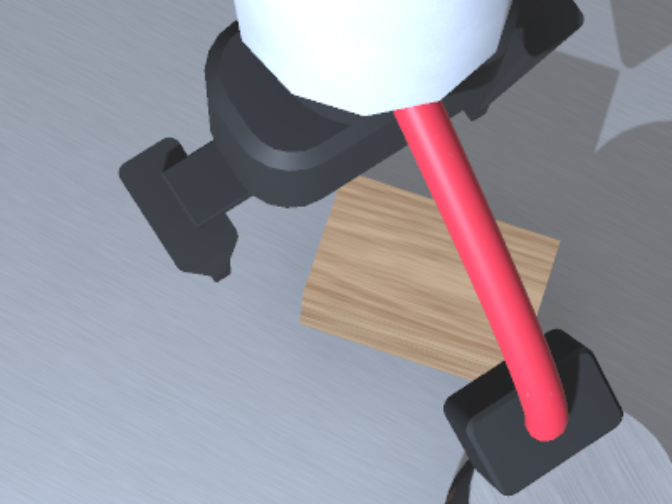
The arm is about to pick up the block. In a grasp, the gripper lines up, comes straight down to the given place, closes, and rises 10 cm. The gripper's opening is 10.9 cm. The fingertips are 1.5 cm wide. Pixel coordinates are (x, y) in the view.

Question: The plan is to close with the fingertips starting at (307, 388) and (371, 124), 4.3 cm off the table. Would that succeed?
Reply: Yes.
